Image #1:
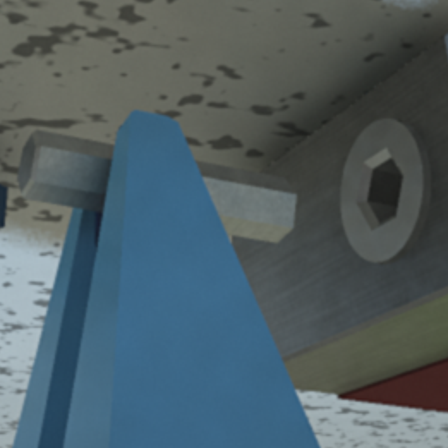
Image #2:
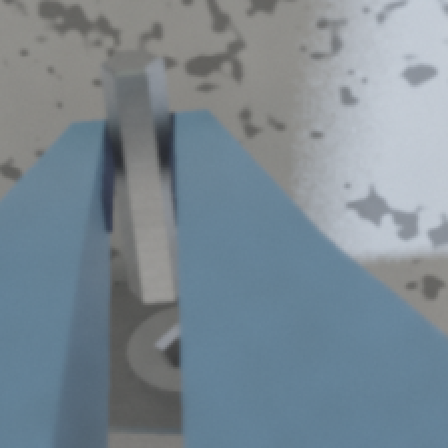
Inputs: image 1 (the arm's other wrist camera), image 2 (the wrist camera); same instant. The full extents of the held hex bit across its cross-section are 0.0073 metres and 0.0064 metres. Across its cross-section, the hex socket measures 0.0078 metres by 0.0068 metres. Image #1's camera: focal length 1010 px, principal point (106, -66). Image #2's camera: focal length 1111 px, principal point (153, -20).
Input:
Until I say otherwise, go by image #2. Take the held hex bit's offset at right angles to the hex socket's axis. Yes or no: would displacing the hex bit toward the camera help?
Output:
No
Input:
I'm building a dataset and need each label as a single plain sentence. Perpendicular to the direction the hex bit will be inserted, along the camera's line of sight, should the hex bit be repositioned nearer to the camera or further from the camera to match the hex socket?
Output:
It should be repositioned further from the camera.
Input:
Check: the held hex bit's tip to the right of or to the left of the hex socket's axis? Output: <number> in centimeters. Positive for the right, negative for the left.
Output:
-0.32
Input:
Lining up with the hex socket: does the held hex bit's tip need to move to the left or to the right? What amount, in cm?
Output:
Right, 0.32 cm
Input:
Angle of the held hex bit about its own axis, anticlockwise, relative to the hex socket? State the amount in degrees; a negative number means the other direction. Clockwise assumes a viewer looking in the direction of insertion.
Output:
9
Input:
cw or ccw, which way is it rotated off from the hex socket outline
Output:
ccw
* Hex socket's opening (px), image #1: (379, 188)
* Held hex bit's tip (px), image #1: (284, 210)
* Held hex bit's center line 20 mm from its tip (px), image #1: (123, 181)
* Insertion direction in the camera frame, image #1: [0.93, 0.24, 0.28]
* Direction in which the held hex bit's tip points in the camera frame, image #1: [0.93, 0.24, 0.28]
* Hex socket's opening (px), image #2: (192, 345)
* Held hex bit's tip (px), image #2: (159, 289)
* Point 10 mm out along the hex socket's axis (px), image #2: (184, 281)
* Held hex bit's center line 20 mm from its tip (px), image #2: (141, 146)
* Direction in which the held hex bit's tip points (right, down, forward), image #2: [0.10, 0.93, 0.36]
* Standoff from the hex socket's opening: 1.16 cm
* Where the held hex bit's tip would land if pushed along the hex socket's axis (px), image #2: (169, 365)
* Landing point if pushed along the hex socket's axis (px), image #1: (371, 226)
